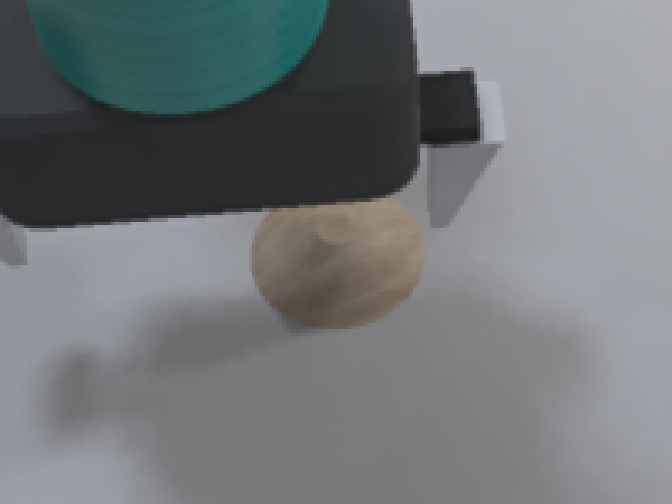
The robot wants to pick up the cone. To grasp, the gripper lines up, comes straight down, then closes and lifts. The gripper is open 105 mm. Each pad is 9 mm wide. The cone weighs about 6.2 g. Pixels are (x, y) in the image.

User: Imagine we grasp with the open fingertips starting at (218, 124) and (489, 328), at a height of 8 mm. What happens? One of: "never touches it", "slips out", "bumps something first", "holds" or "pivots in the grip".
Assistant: slips out
